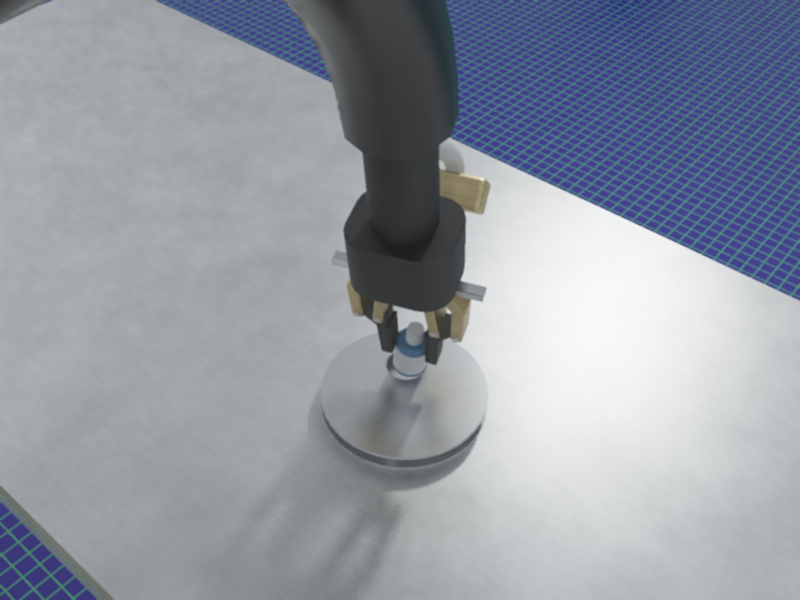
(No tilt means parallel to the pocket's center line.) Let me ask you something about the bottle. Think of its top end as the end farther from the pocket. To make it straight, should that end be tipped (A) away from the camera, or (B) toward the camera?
A
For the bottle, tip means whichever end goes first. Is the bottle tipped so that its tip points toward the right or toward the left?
Its tip points toward the left.
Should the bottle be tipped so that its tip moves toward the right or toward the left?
Its tip should move toward the right.
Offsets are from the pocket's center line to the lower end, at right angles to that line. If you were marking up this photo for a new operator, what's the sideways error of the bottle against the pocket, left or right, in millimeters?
Right, 1.9 mm
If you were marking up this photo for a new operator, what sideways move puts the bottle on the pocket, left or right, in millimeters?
Left, 1.9 mm
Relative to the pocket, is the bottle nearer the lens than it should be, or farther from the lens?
Nearer
